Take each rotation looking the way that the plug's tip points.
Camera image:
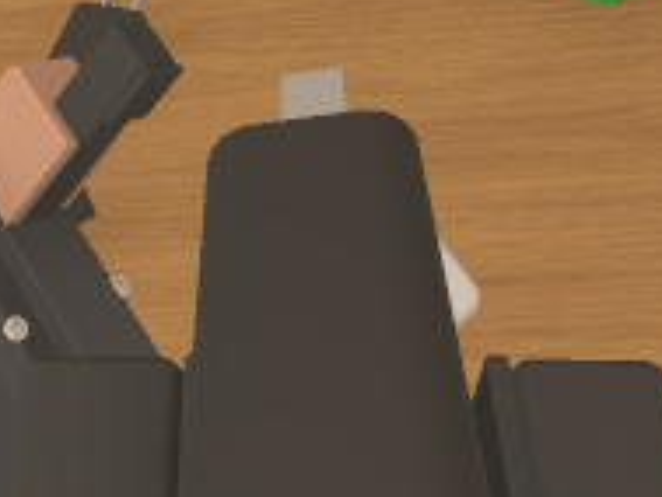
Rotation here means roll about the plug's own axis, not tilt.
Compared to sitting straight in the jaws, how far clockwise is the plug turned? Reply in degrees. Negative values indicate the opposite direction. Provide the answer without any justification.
-10.9
